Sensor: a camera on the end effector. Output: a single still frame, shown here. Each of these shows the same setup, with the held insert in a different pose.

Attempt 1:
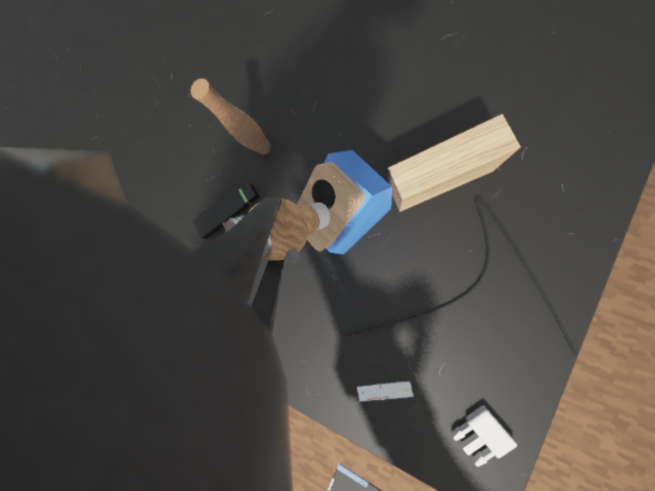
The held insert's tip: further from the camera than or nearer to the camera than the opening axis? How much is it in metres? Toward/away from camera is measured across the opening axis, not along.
Further, 0.0072 m
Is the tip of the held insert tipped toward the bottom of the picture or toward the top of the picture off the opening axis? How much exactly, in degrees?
Down, 3°

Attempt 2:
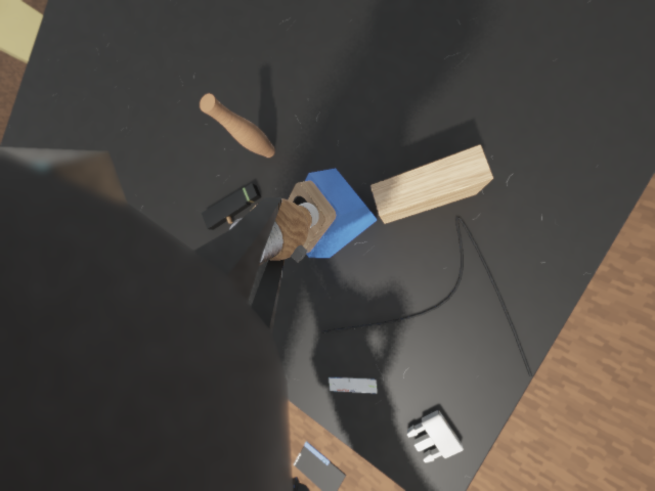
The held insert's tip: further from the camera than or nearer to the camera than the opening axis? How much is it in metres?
Nearer, 0.0114 m
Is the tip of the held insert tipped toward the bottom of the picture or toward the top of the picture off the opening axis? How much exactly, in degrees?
Up, 4°

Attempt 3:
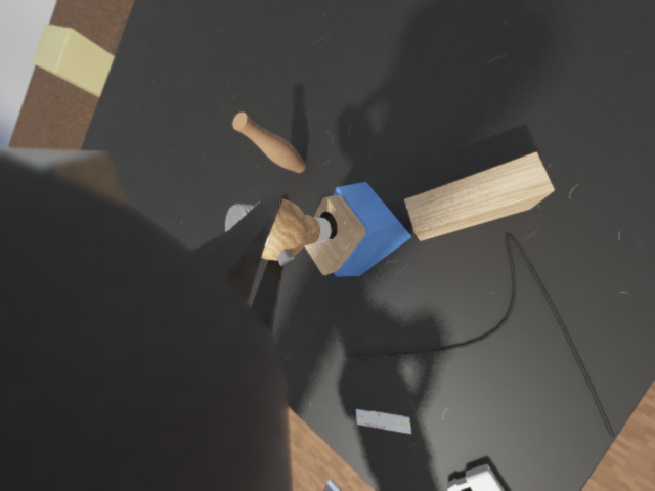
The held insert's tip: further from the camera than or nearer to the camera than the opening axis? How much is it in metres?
Further, 0.0006 m
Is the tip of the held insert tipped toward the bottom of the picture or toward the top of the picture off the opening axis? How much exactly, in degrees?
Down, 14°

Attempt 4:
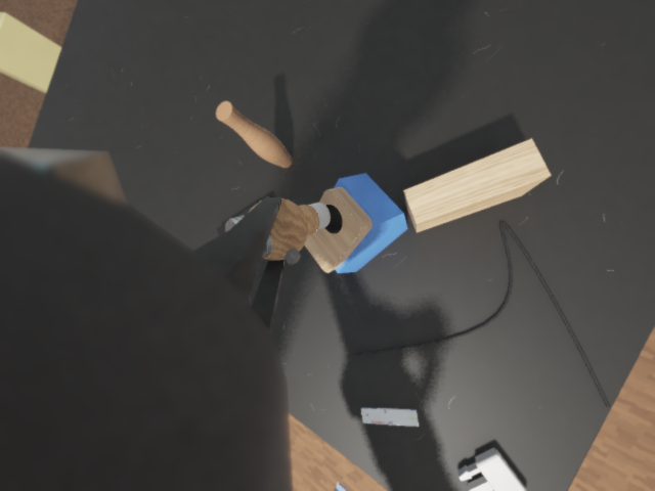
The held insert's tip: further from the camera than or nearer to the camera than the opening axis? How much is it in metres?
Further, 0.0082 m
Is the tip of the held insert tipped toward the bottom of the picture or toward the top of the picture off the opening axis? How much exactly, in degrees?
0°

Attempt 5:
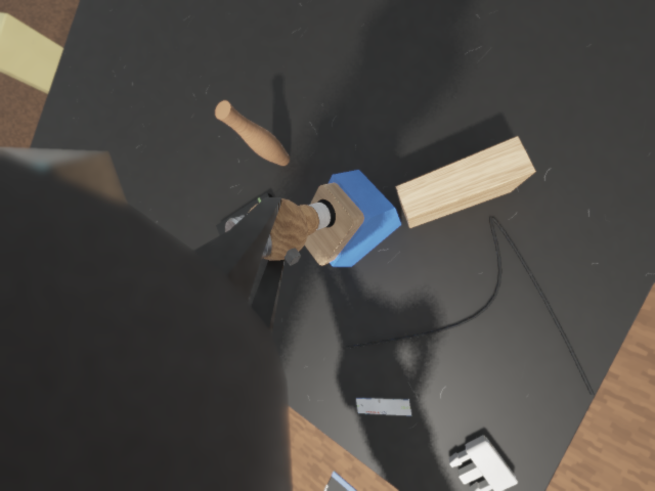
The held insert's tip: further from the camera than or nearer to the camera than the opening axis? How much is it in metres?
0.0000 m
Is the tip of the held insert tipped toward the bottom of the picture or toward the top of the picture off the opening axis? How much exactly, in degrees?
0°

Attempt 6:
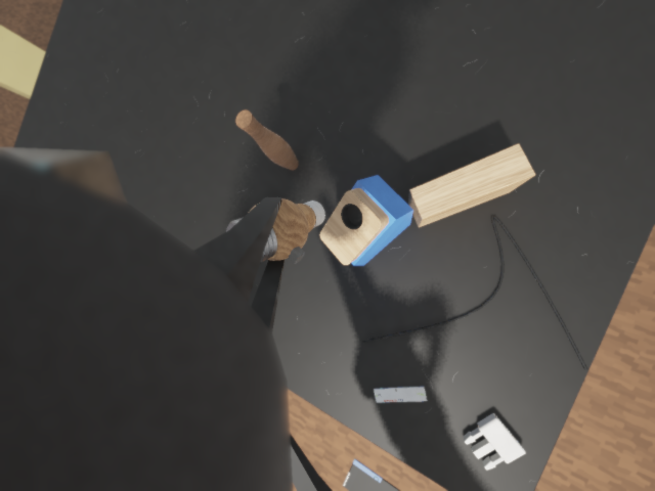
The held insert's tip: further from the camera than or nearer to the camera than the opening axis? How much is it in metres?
Further, 0.0090 m
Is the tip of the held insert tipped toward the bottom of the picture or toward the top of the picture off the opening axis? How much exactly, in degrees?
Up, 3°

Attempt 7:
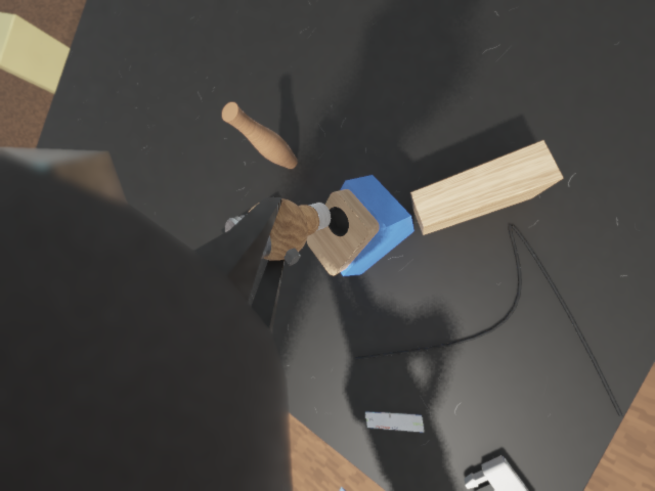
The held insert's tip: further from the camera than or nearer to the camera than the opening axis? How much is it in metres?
Further, 0.0120 m
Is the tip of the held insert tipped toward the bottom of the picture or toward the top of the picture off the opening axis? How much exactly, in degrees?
0°

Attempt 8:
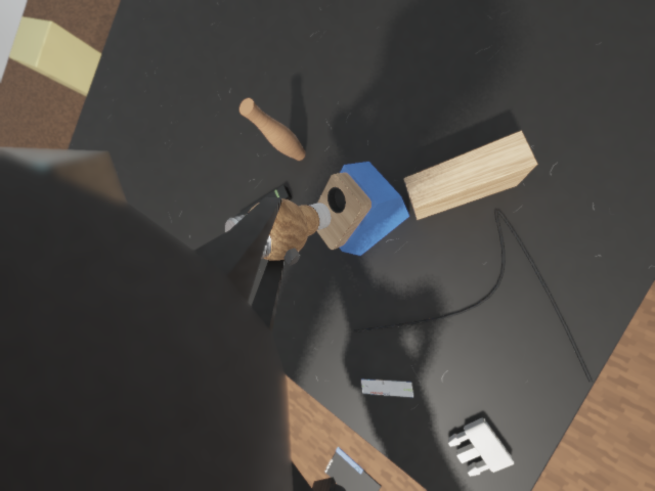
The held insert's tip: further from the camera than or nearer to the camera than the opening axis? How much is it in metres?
Nearer, 0.0087 m
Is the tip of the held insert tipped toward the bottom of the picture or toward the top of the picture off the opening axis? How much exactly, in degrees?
Up, 1°
